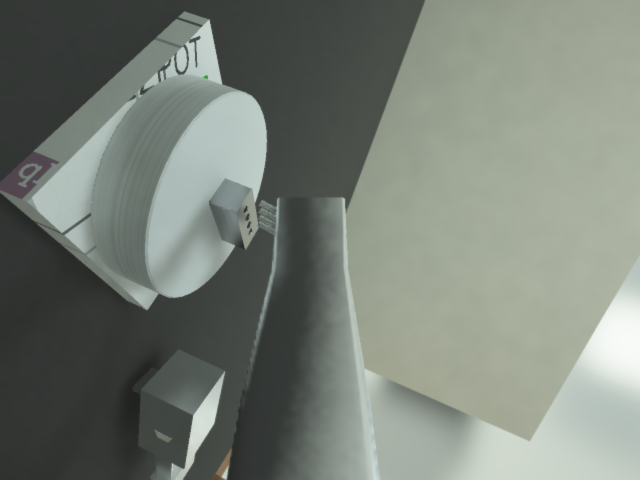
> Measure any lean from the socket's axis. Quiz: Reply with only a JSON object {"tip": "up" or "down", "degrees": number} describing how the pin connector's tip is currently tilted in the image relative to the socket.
{"tip": "up", "degrees": 6}

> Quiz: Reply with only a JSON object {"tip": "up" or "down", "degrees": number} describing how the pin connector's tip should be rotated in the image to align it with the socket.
{"tip": "down", "degrees": 6}

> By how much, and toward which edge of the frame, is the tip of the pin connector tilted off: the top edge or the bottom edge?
6° toward the top edge

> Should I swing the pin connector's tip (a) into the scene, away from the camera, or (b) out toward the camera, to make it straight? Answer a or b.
a

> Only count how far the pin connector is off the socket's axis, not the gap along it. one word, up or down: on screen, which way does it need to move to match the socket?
down

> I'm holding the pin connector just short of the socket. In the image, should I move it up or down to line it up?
down

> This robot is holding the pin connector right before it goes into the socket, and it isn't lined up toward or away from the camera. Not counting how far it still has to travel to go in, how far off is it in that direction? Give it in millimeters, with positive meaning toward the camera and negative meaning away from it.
+2.9 mm
